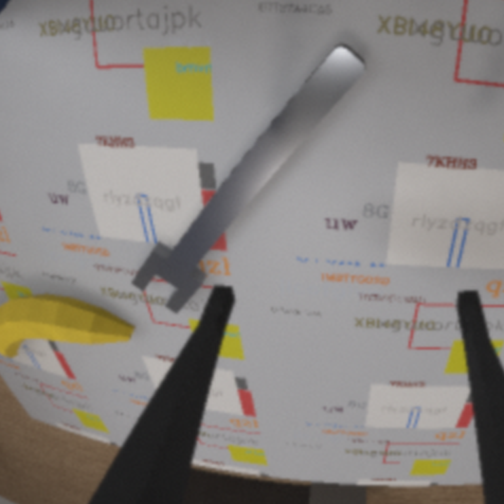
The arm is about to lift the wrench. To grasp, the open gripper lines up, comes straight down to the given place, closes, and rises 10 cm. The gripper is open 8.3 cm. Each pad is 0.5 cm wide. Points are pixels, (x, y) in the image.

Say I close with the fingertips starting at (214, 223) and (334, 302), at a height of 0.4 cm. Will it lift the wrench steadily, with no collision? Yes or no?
No
